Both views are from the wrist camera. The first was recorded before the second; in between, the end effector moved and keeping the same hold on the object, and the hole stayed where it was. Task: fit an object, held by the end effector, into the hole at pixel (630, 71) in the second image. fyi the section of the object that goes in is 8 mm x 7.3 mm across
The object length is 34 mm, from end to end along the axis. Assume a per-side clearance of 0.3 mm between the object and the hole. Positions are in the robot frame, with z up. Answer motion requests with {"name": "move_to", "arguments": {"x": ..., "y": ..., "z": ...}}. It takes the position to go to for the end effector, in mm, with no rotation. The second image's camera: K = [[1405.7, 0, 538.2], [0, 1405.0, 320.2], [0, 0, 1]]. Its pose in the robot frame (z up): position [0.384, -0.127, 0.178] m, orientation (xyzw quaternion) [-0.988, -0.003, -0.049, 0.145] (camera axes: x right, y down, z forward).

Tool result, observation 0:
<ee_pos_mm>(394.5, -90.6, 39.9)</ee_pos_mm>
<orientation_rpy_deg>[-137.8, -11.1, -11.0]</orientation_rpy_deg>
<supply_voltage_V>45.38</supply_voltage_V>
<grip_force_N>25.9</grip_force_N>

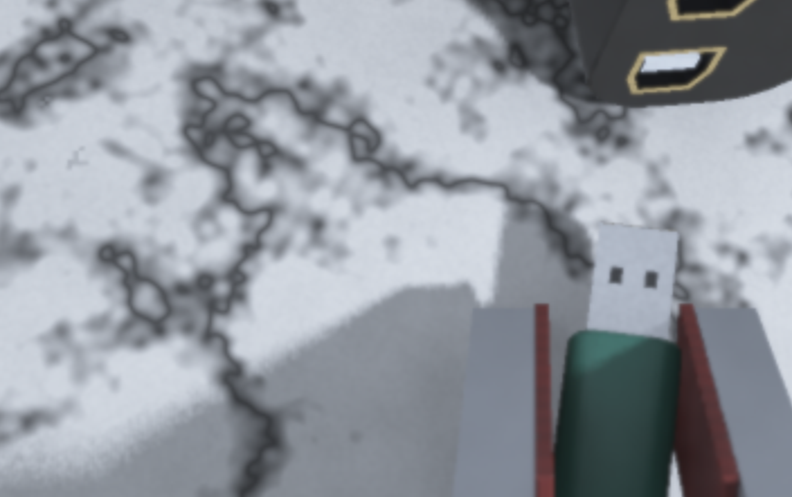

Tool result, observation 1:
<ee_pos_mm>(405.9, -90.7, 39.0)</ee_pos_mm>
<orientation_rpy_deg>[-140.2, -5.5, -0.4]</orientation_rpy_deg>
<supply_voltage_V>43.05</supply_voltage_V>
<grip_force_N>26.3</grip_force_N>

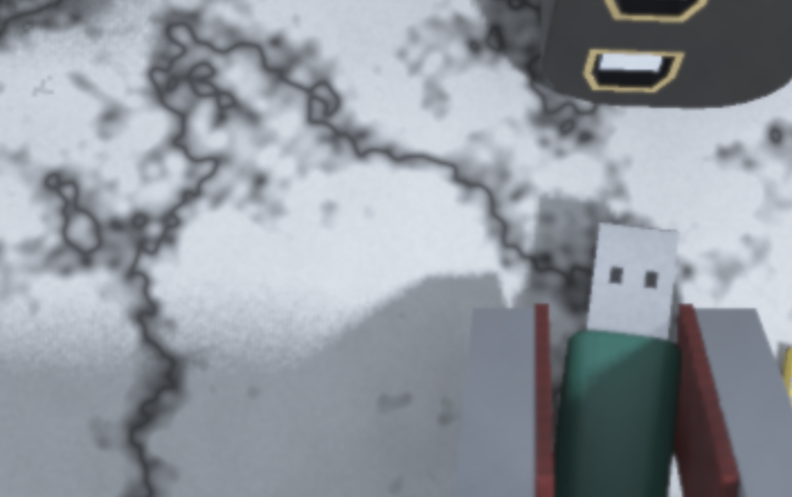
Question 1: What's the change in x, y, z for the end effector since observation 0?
(11.4, -0.1, -0.9)
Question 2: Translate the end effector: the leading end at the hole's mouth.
{"name": "move_to", "arguments": {"x": 405.9, "y": -70.9, "z": 37.8}}
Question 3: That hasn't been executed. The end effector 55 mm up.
{"name": "move_to", "arguments": {"x": 405.9, "y": -90.7, "z": 94.0}}
